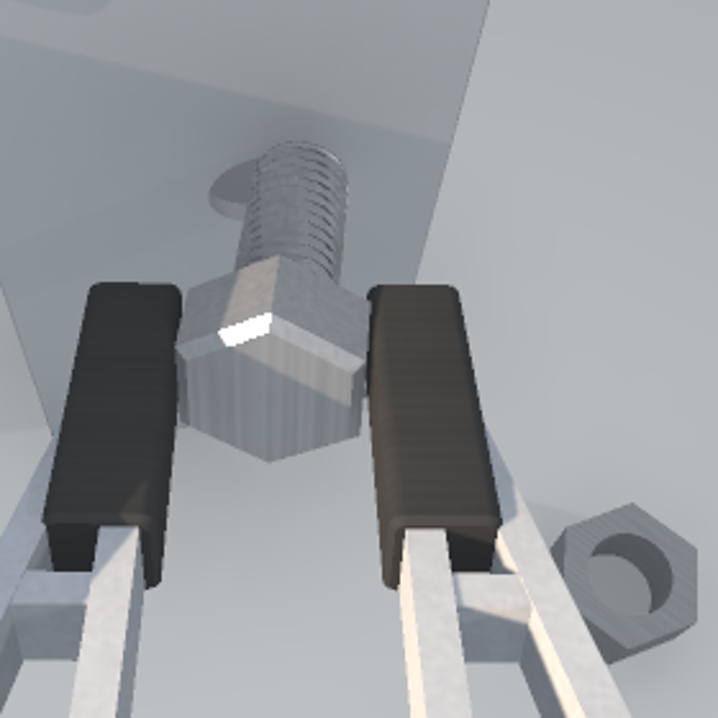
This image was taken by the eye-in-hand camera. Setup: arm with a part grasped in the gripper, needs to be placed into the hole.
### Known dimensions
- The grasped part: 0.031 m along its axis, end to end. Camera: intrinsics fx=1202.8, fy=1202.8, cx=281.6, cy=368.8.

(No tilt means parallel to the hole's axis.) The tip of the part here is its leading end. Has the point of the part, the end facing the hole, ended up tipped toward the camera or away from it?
Away from it
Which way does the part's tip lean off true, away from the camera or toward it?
Away
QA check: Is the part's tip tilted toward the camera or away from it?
The tip is tilted 21.7° away from the camera.
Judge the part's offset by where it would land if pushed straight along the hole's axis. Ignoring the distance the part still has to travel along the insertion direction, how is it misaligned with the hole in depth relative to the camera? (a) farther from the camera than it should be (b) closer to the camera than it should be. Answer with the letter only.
b
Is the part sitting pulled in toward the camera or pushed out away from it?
Pulled in toward the camera, 4.3 mm.
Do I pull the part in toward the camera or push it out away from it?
Push it out away from the camera, 4.3 mm.
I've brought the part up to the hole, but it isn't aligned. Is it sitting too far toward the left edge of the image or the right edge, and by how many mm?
The right edge, 4.1 mm
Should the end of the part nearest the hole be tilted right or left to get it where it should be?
left
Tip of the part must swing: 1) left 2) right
1
